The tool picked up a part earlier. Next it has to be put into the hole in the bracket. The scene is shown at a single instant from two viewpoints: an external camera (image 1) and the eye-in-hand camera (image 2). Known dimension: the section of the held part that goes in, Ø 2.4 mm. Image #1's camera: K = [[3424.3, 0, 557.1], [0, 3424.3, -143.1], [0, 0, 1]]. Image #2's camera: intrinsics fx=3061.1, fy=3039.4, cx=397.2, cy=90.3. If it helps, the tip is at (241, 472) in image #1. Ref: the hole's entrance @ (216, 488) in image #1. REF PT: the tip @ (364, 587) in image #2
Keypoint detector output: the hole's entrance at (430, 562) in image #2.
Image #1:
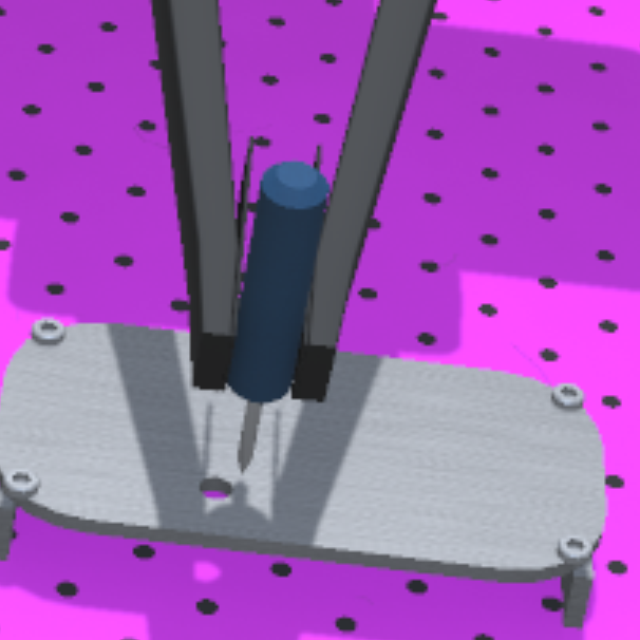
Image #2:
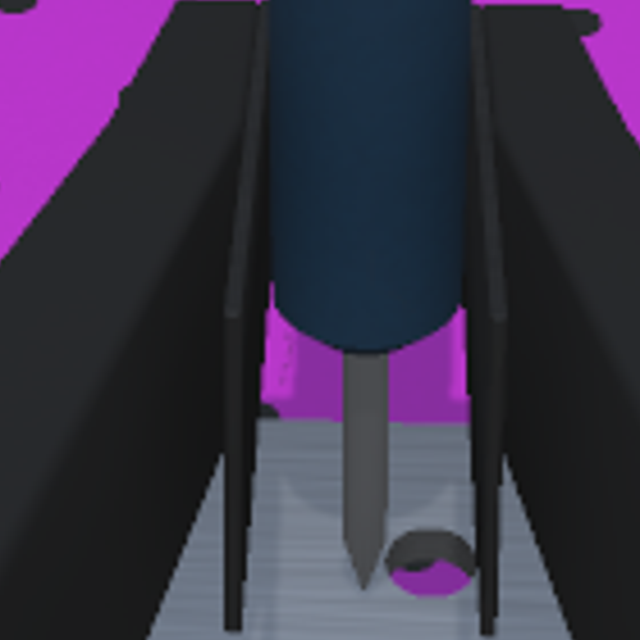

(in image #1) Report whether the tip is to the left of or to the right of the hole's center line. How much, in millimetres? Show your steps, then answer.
Tip at (241, 472), hole at (216, 488)
Gap along the axis ≈ 1.1 mm
Pushed straight in, it lands at (241, 478)
Its miss has a component of 23.0 px to the right
Scale that way ≈ 6.59 px/mm
Offset = 23.0 / 6.59 = 3.5 mm
Answer: 3.5 mm right
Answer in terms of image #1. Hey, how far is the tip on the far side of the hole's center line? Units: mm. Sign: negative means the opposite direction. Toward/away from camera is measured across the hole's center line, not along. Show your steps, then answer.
Image #1: tip at (241, 472), hole at (216, 488)
Image #2: tip at (364, 587), hole at (430, 562)
Let g be the gap along the axis, d the offset away from image #1's camera, and s the offset to the right in image #1
s ≈ 3.5 mm
In image #1 it looks 2.8 mm out along the axis: 0.77 g + 0.63 d = 2.8
In image #2 it looks -1.5 mm out along the axis: 0.66 g - 0.75 d + 0.02 s = -1.5
Solving: g = 1.1 mm, d = 3.1 mm
Answer: 3.1
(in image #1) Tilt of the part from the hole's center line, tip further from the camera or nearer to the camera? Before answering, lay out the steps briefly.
Tip at (241, 472)
50 mm back along its center line: (286, 233)
If it were straight, that would be at (285, 204)
The difference has a component of 26.2 px nearer to the camera
At about 3.98 px/mm, that's 26.2 / 3.98 = 6.6 mm
Its upper end leans asin(6.6 / 50) = 8° that way, so its tip points further from the camera
Answer: Further
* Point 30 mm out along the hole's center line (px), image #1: (241, 329)
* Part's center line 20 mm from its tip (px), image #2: (367, 294)
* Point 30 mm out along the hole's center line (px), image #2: (446, 161)
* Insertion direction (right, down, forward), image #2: [-0.02, 0.76, 0.65]
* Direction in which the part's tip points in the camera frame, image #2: [-0.01, 0.84, 0.54]
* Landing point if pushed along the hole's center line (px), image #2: (364, 600)
